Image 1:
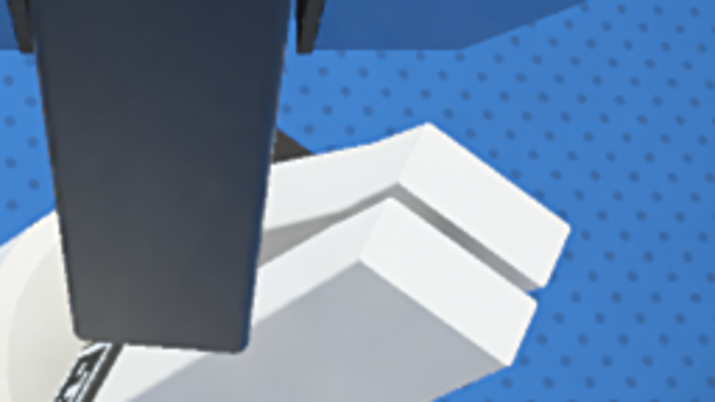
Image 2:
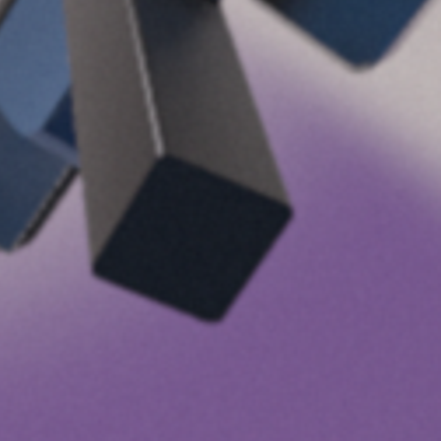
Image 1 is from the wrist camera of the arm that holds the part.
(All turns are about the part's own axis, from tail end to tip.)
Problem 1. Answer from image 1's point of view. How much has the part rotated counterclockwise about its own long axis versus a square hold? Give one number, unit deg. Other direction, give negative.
-5
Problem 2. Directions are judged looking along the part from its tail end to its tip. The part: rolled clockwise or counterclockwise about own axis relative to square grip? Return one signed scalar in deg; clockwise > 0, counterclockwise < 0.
+5
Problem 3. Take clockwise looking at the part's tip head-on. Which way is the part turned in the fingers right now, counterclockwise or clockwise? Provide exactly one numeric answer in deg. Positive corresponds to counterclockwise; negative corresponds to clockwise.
+5
